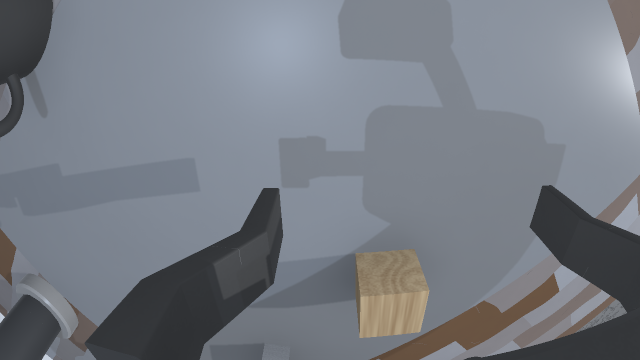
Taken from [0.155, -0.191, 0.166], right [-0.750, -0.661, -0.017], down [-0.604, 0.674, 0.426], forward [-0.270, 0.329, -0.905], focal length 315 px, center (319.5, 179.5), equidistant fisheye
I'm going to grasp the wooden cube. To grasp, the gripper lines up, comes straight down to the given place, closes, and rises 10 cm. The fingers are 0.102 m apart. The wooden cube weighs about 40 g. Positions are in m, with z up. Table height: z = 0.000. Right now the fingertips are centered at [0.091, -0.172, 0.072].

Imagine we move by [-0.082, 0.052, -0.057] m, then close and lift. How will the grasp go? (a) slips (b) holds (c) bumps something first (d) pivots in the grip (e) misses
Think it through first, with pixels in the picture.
Open fingertips: [341, 288] and [481, 279]
Their height above the table: 0.014 m
Way in: clear.
The fingers overlap it by 0.026 m from their tips.
Width at the pads: 0.040 m
Once gripped, the pads press on it head-on.
Weight: about 40 g
Center of mass: [388, 293], 0.000 m horizontally from the middle of where it's gripped
The pads can hold that.
Answer: b

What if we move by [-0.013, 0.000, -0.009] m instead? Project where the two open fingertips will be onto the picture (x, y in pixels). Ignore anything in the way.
[309, 220] and [536, 213]

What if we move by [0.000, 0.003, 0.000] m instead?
[276, 218] and [530, 212]
